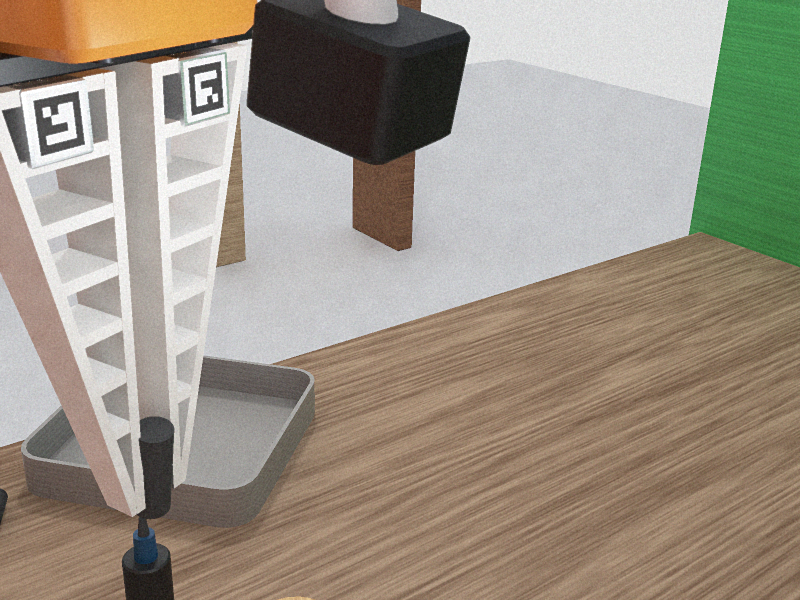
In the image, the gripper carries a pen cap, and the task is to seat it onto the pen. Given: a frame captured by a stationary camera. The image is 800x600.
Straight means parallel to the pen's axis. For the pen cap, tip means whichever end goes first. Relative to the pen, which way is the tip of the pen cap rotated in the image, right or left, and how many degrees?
Left, 5 degrees
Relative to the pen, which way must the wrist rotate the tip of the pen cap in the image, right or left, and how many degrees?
Right, 5 degrees
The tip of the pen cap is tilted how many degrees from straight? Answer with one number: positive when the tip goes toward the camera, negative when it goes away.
-11°
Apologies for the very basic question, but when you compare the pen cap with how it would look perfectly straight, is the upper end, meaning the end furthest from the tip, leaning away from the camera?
No
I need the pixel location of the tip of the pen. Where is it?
(142, 518)
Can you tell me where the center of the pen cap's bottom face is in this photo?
(151, 505)
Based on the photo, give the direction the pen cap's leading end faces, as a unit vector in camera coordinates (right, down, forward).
[-0.17, 0.82, 0.54]
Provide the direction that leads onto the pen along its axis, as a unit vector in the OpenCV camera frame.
[-0.03, 0.91, 0.42]
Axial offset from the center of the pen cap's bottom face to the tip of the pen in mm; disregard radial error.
3.8 mm
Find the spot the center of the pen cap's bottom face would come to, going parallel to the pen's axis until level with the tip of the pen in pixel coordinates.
(152, 516)
